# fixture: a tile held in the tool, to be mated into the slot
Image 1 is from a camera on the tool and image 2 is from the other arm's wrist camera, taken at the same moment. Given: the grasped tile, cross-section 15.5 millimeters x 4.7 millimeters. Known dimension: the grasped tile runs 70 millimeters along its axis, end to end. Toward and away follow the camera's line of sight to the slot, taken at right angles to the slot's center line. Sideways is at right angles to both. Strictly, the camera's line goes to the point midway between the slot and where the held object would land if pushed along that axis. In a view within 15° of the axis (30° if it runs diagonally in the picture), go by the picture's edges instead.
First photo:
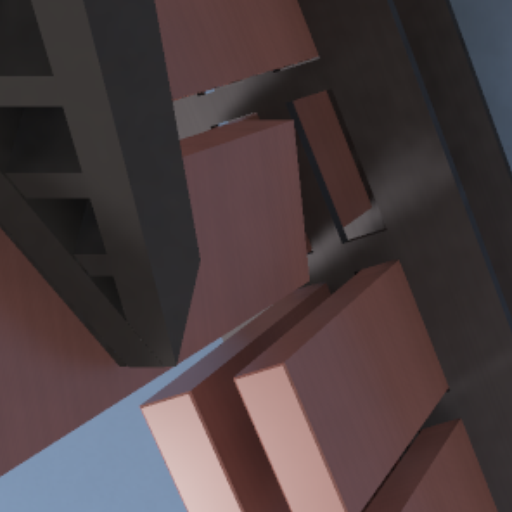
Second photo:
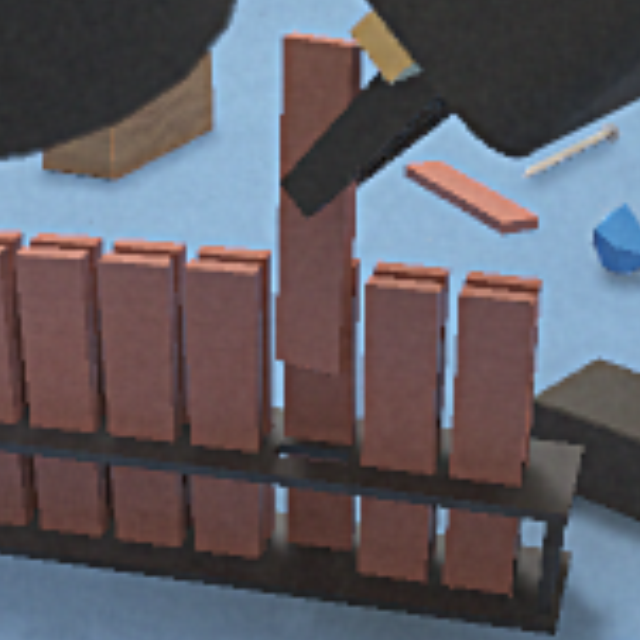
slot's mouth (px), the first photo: (337, 167)
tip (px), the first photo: (277, 201)
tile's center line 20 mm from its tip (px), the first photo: (194, 240)
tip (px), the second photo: (311, 364)
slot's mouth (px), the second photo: (311, 453)
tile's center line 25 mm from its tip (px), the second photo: (315, 253)
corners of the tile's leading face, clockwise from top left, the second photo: (274, 360), (286, 353), (348, 369), (337, 376)
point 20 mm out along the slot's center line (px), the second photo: (312, 370)
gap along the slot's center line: 21.5 mm
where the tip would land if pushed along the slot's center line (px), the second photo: (311, 453)
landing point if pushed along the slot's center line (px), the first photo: (337, 167)
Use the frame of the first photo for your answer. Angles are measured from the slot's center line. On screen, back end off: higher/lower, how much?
Higher, 1.7°
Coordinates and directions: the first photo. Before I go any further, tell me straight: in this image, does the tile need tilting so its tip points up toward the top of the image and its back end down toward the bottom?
Yes
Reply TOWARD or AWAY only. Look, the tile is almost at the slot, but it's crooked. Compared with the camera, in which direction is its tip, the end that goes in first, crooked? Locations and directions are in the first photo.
TOWARD
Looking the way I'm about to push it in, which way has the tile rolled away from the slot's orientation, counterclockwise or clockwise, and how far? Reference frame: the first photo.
Clockwise, 16.6°.
